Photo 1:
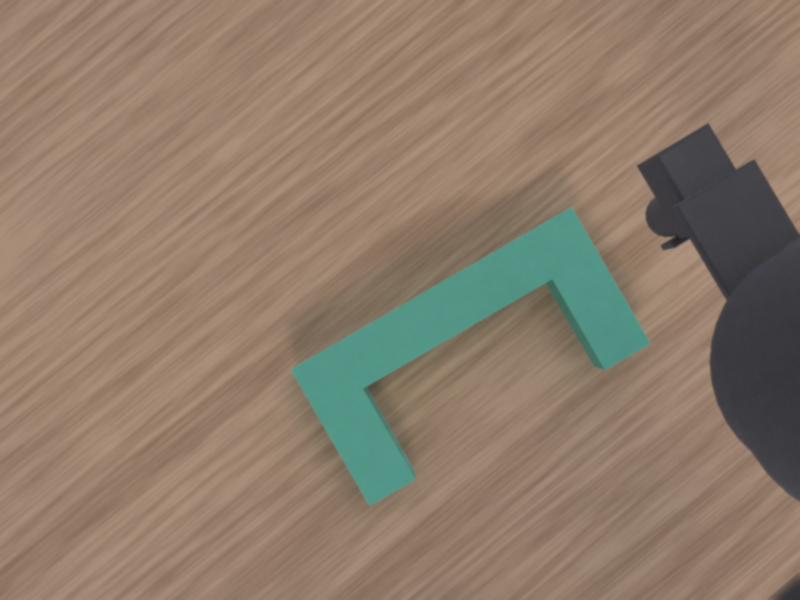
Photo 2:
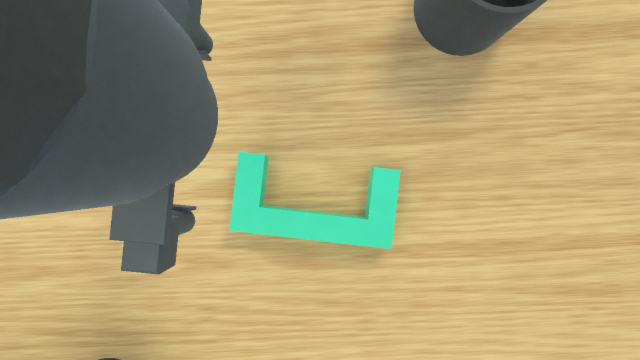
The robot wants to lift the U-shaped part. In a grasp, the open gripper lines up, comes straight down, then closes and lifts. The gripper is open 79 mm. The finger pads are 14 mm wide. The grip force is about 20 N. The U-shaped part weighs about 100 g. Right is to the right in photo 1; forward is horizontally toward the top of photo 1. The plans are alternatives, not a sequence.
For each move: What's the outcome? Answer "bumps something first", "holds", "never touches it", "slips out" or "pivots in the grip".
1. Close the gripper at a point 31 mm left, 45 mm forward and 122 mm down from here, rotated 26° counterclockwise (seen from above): slips out
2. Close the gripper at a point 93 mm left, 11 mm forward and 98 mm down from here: never touches it
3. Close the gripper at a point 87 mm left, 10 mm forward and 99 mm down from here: never touches it
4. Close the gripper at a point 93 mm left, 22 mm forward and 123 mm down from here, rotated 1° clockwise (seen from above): holds
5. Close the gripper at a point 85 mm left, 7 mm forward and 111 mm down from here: holds
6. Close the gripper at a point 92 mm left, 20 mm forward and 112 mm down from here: holds
